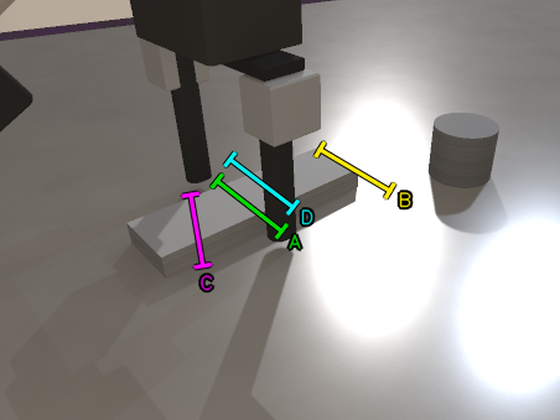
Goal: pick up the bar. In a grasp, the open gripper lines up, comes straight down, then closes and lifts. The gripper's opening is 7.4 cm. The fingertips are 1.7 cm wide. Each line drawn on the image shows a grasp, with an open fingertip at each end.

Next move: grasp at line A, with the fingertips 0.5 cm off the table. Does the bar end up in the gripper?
Yes.
